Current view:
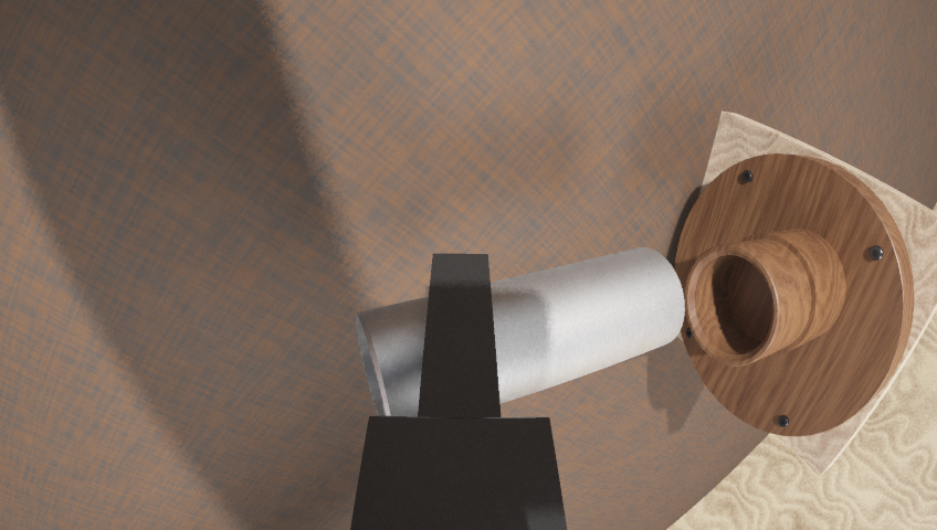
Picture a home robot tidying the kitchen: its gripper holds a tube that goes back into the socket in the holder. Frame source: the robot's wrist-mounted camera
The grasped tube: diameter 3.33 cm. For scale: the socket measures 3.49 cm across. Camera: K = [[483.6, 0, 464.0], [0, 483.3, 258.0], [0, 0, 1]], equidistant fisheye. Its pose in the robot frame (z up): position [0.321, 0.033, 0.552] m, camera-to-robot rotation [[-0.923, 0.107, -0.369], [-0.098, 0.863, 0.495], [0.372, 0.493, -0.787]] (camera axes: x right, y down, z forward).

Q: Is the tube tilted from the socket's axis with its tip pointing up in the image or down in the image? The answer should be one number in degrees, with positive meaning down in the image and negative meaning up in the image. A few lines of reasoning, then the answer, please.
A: Tip at [649, 296]
50 mm back along its center line: [515, 337]
If it were straight, that would be at [517, 323]
The difference has a component of 12.6 px down in the image
At about 3.56 px/mm, that's 12.6 / 3.56 = 3.5 mm
Its rear end leans asin(3.5 / 50) = 4° that way, so its tip points up in the image
So: -4
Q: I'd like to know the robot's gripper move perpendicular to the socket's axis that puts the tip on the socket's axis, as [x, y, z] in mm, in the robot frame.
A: [0.0, -1.2, 15.2]
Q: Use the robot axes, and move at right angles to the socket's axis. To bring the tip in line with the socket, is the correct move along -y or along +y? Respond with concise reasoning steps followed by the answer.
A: Move down in the image ≈ 9.6 mm, along [0.00, 0.72, 0.69]
Move farther from the camera ≈ -11.8 mm, along [0.00, 0.69, -0.72]
y: 9.6 × 0.72 + -11.8 × 0.69 = -1.2 mm
So: -y
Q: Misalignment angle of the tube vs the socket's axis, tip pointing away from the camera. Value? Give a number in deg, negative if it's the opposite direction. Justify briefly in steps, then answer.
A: Tip at [649, 296]
50 mm back along its center line: [515, 337]
If it were straight, that would be at [517, 323]
The difference has a component of 4.9 px farther from the camera
At about 1.6 px/mm, that's 4.9 / 1.6 = 3.1 mm
Its rear end leans asin(3.1 / 50) = 4° that way, so its tip points closer to the camera
So: -4
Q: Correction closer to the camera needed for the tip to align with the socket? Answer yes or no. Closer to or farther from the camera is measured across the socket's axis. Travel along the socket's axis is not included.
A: Yes
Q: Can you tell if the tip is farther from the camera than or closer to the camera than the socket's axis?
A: Farther
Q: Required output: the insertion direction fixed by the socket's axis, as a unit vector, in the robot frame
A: [-1.00, 0.00, 0.00]
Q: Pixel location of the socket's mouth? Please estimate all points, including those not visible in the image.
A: [727, 306]
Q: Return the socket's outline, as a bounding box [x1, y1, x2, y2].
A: [691, 256, 768, 356]
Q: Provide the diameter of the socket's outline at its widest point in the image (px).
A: 101 px
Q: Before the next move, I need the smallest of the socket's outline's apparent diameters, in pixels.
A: 76 px
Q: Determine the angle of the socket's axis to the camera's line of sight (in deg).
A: 39 deg
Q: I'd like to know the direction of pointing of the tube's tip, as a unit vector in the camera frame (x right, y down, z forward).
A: [0.93, -0.19, 0.32]
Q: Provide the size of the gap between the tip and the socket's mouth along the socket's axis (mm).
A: 25.1 mm
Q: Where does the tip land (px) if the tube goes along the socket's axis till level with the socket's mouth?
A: [697, 286]
